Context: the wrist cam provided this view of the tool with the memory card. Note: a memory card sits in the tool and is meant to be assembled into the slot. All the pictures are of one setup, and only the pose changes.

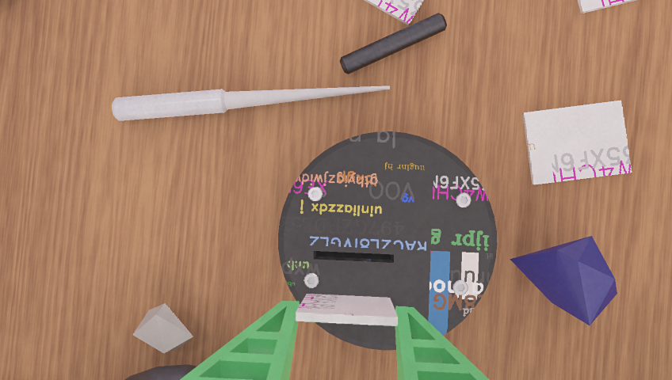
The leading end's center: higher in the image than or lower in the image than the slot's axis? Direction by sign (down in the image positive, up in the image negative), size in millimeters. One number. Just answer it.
11.6

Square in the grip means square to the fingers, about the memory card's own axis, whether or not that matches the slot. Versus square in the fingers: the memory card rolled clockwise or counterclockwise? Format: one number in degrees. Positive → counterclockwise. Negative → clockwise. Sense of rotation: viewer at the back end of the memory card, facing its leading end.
0

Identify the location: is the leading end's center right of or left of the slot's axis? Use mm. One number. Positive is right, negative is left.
-1.5

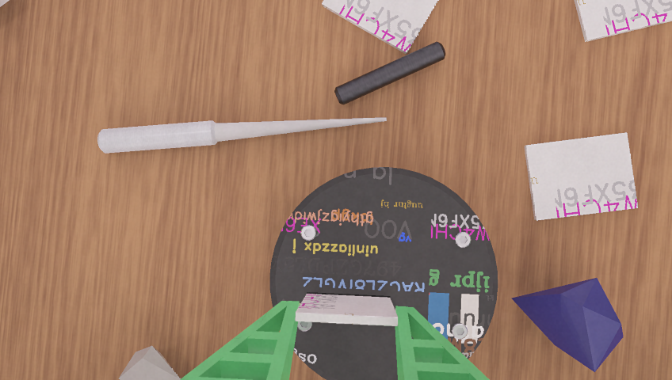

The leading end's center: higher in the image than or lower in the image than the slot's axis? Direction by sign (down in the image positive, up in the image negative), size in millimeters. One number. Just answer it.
0.0

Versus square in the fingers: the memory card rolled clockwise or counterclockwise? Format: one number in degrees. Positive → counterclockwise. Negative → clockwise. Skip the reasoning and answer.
0

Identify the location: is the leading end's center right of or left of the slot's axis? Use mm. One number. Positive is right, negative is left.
0.0

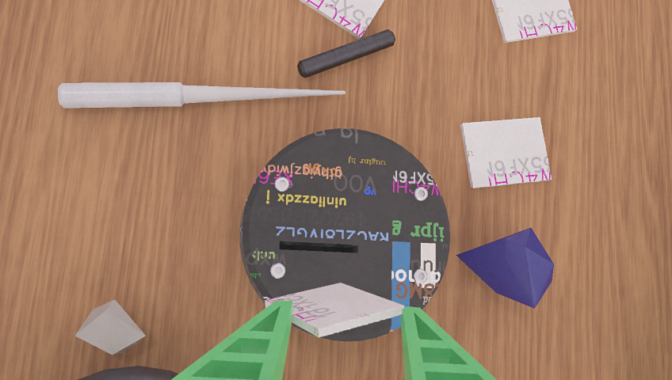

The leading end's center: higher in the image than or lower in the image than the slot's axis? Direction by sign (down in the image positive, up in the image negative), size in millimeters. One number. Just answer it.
14.2

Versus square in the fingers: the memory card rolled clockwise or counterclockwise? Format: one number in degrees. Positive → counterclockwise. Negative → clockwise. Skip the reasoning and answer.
8

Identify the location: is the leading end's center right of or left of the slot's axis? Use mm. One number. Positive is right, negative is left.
-6.0

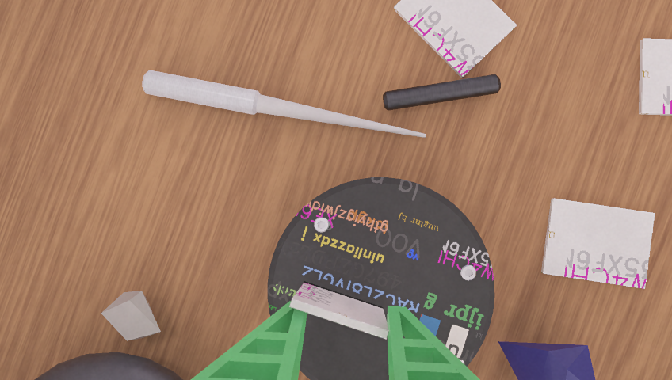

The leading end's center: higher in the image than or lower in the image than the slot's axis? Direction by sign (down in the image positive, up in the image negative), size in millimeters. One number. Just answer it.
-0.1

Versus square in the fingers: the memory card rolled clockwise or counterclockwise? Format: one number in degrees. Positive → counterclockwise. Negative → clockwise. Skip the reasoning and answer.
-16

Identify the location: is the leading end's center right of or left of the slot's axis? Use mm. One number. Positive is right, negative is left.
0.1

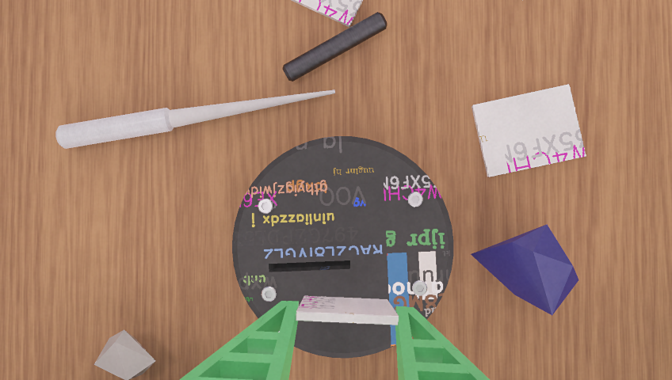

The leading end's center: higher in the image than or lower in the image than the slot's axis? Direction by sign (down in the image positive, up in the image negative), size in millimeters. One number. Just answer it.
9.5

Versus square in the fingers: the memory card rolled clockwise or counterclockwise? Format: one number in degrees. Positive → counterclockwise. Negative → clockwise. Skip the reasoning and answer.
0

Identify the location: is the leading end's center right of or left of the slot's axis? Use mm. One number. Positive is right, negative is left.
10.9
